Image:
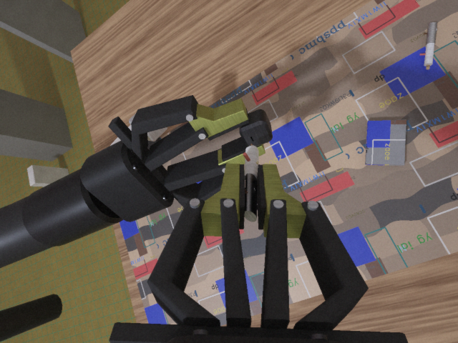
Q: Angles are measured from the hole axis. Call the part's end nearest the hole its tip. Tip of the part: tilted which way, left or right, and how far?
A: 3° to the right
